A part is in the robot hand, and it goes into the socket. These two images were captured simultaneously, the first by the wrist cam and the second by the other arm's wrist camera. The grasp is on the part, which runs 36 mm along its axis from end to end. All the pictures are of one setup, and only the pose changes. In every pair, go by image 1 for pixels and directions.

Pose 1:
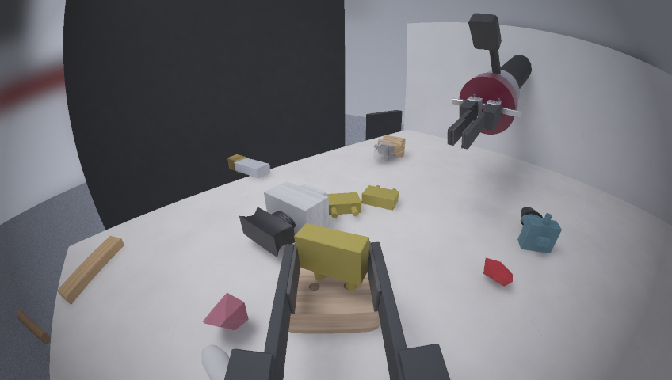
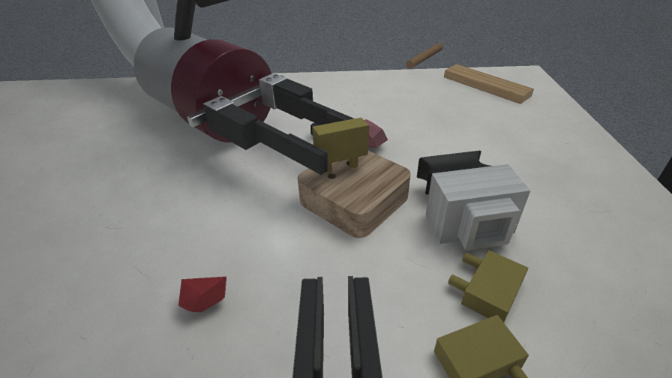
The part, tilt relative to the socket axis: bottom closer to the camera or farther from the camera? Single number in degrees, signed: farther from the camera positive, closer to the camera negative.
0.7
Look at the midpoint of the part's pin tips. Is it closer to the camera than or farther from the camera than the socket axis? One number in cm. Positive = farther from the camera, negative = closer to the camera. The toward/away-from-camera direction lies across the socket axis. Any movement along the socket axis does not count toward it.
0.14
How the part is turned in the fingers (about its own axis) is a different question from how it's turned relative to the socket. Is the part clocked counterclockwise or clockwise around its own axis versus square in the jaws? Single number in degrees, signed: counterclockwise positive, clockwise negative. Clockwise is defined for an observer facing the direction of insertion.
-26.1
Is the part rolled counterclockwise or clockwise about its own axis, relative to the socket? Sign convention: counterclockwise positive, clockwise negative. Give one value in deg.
-26.1
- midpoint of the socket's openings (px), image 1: [331, 286]
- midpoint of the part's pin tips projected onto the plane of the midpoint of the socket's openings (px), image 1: [335, 284]
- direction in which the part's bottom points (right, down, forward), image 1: [0.06, 0.89, 0.46]

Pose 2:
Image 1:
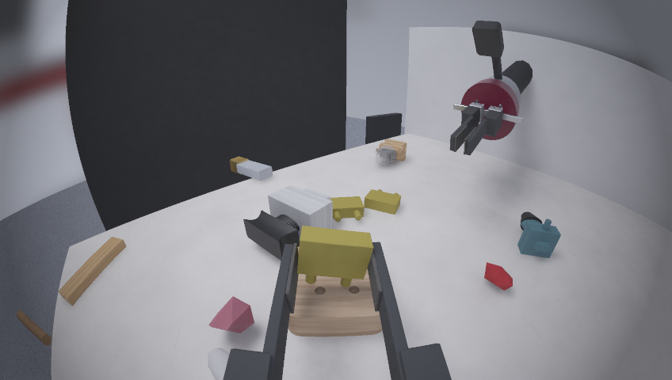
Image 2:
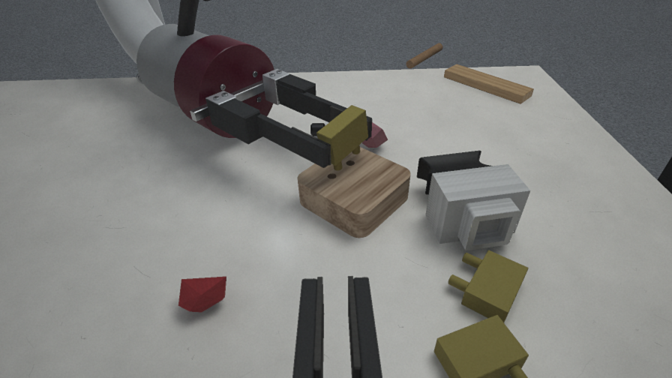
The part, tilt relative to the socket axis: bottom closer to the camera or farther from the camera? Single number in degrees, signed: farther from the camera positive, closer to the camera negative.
0.5
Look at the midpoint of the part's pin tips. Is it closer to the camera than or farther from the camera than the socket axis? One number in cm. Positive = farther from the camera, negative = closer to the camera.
0.13
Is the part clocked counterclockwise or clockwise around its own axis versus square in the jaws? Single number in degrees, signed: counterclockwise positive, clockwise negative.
0.0
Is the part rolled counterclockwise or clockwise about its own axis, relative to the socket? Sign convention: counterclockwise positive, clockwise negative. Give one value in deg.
0.0
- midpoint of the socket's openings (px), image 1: [337, 290]
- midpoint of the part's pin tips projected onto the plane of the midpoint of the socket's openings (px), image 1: [328, 288]
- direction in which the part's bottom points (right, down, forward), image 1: [-0.15, 0.89, 0.44]
